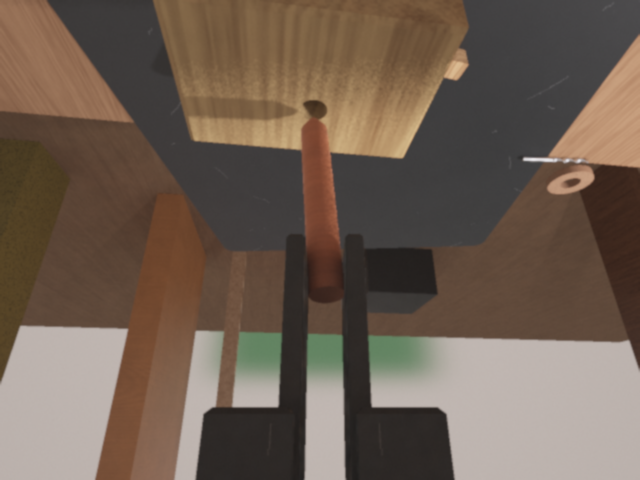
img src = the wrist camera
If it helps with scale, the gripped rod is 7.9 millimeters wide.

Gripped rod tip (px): (313, 121)
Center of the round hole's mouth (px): (313, 110)
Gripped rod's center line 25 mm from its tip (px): (318, 181)
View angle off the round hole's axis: 46°
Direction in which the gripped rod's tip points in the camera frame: [-0.07, -0.81, 0.58]
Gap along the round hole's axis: 4.2 mm
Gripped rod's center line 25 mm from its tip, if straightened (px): (312, 191)
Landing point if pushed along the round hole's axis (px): (313, 111)
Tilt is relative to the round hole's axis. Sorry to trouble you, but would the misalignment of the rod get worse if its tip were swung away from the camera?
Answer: Yes
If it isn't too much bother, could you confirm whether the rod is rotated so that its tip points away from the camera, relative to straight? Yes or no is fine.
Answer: Yes
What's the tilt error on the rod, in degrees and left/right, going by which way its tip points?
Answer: 4° left
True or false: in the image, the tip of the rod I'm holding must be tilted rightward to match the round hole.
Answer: True
